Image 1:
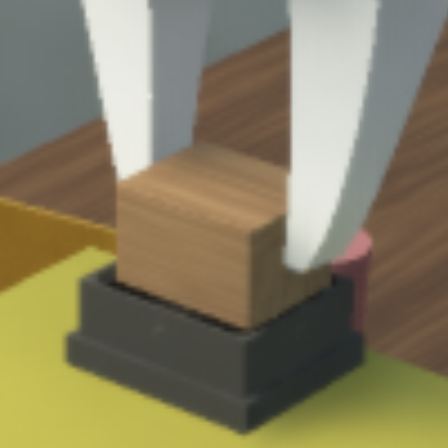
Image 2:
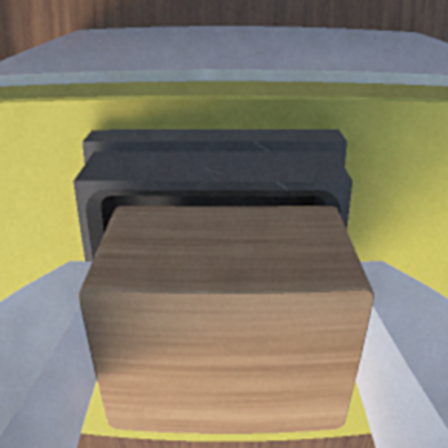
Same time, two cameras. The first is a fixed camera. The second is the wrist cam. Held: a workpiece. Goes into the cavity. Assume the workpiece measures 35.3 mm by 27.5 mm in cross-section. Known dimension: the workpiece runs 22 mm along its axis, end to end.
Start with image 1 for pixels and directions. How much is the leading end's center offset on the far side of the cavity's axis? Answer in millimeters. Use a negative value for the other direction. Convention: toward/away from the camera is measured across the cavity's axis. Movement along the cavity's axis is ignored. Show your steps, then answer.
Image 1: leading end at (224, 281), cavity at (215, 279)
Image 2: leading end at (226, 279), cavity at (213, 278)
Let g be the gap along the axis, d the offset away from image 1's camera, and s the offset to the right in image 1
s ≈ 1.7 mm
In image 1 it looks -0.5 mm out along the axis: 0.89 g + 0.45 d = -0.5
In image 2 it looks 0.0 mm out along the axis: 0.58 g - 0.61 d - 0.53 s = 0.0
Solving: g = 0.1 mm, d = -1.4 mm
Answer: -1.4

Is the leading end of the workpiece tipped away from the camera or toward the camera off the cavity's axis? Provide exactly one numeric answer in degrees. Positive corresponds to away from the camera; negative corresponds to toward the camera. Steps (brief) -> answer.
If it were straight, the workpiece would be seen about 63° from end-on
It's seen about 63° from end-on
Its tail end leans 63 - 63 = 0°
Answer: 0

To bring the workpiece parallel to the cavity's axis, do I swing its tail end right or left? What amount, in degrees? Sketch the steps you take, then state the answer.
Leading end at (224, 281)
20 mm back along its center line: (225, 192)
If it were straight, that would be at (225, 192)
The difference has a component of 0.0 px left
At about 5.0 px/mm, that's 0.0 / 5.0 = 0.0 mm
Its tail end leans asin(0.0 / 20) = 0° that way
Answer: 0°

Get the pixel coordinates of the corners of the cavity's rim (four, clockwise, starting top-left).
(101, 278), (190, 231), (330, 280), (242, 331)

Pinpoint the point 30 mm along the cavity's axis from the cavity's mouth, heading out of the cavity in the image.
(217, 145)

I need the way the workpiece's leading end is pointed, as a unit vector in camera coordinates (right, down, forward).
[0.04, 0.87, 0.48]

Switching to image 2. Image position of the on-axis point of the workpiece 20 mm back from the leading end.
(226, 364)

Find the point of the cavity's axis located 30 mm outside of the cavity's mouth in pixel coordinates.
(207, 421)

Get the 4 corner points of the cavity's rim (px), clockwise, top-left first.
(96, 200), (329, 201), (313, 338), (116, 337)

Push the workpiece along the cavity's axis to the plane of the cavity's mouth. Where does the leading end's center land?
(226, 278)

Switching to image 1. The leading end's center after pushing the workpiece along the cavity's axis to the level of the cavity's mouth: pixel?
(223, 282)

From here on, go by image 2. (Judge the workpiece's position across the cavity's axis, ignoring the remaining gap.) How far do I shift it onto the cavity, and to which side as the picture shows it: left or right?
2.2 mm to the left

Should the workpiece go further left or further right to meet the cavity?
left
